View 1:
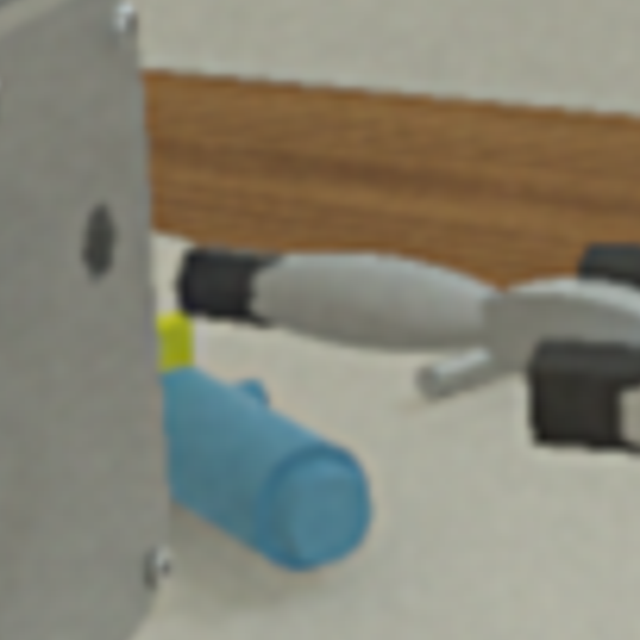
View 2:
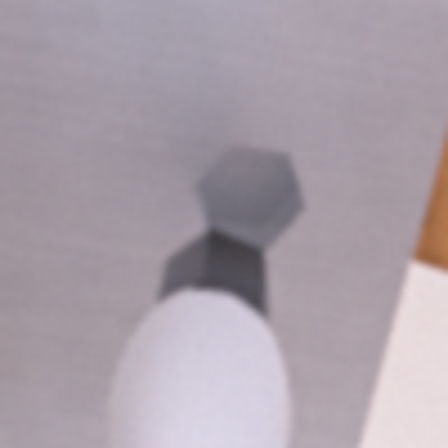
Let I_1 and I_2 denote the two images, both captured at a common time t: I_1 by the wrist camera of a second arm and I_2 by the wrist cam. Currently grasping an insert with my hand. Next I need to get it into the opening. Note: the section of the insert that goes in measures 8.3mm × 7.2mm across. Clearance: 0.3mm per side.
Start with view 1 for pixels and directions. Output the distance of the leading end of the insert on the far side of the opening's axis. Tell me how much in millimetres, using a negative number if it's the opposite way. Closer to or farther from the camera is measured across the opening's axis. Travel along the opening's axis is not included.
-1

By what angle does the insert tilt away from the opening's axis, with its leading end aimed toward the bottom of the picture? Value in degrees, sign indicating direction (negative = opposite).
-3

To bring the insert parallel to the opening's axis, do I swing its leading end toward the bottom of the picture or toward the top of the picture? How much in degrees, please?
3 degrees down

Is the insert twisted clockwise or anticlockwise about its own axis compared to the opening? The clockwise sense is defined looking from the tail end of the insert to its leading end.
clockwise

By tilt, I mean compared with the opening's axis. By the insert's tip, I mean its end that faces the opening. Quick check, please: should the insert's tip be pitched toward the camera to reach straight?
Yes

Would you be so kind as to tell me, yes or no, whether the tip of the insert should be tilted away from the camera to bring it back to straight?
No

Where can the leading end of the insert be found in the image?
[189, 280]

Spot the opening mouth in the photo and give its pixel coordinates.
[99, 243]

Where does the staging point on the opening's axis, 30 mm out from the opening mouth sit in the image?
[377, 260]

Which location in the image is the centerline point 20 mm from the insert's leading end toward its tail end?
[372, 303]

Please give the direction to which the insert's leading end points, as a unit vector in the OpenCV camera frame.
[-0.94, -0.10, 0.32]

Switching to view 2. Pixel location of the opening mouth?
[249, 198]

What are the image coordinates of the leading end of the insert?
[218, 279]

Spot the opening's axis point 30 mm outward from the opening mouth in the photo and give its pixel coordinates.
[271, 369]

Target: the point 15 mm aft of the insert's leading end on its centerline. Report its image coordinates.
[205, 373]

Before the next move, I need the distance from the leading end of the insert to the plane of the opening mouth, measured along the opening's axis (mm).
11

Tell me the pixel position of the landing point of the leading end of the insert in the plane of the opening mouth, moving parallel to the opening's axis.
[214, 225]

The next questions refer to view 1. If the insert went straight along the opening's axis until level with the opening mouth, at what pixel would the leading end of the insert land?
[92, 274]
